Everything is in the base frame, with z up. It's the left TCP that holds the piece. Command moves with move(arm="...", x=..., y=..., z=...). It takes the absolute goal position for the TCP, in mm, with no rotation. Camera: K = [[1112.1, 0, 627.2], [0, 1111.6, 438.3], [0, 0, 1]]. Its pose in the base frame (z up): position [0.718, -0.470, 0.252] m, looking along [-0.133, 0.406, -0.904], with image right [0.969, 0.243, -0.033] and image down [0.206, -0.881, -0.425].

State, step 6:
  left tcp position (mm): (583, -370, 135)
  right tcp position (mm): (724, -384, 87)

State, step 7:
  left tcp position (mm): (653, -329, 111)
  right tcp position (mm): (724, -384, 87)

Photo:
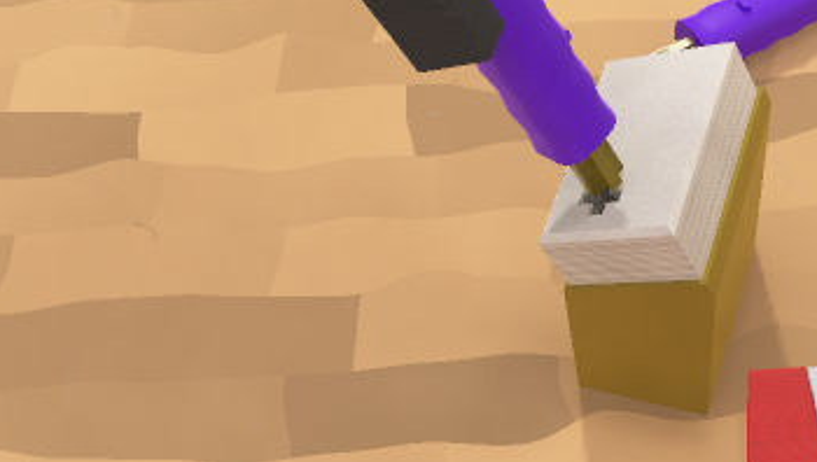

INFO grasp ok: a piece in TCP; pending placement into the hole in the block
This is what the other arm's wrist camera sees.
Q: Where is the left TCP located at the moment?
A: (653, -329, 111)
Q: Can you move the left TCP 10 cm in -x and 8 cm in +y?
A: move(arm="left", x=553, y=-249, z=111)
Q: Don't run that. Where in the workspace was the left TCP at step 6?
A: (583, -370, 135)
